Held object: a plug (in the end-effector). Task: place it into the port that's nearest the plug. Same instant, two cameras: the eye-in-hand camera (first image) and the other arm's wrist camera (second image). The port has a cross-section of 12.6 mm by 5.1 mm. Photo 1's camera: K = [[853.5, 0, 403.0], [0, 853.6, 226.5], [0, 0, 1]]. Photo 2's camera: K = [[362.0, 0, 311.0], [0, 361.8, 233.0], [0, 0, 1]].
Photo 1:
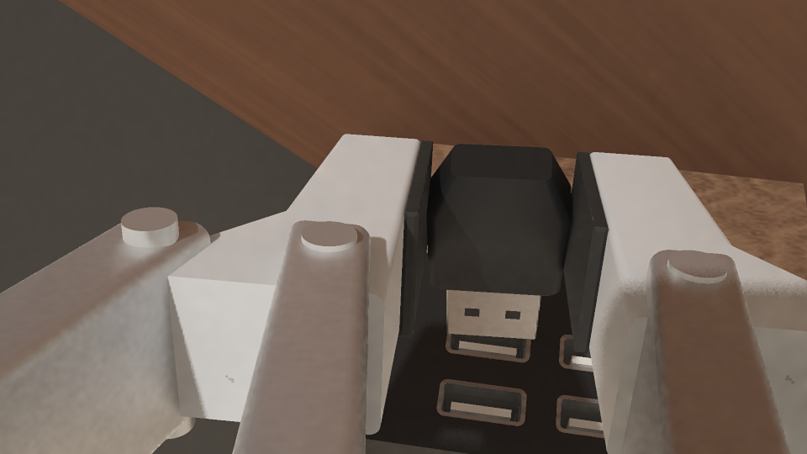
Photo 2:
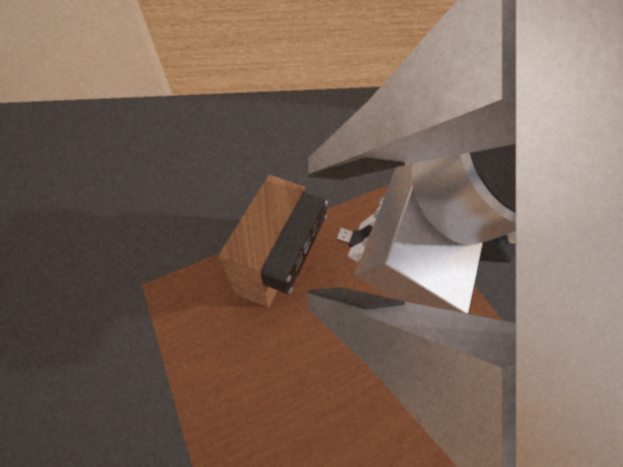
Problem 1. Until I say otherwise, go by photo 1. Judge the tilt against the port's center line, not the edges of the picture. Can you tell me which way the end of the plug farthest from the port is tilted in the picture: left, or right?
Left

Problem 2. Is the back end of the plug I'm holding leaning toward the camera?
No.

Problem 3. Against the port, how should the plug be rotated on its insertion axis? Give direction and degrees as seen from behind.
Clockwise 2.7°

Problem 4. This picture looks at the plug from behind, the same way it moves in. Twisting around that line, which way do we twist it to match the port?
Clockwise.

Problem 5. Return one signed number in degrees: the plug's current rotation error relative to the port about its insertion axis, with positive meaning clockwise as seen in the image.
-2.7
